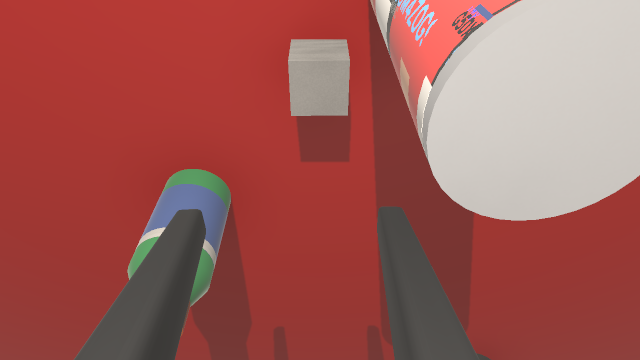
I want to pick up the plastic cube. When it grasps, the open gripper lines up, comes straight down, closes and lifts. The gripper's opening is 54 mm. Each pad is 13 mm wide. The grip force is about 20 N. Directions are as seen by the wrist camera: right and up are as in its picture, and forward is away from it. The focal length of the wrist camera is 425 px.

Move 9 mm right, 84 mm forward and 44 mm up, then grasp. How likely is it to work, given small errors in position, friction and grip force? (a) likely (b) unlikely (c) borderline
c
